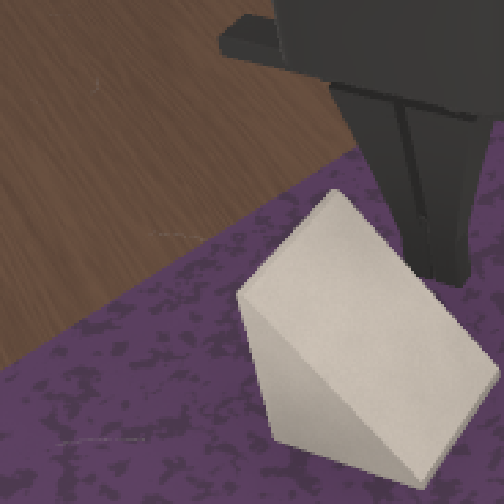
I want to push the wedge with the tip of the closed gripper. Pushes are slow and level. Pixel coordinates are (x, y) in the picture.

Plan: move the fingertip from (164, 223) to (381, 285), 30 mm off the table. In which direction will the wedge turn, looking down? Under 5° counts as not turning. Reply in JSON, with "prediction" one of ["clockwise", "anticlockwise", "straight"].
{"prediction": "clockwise"}
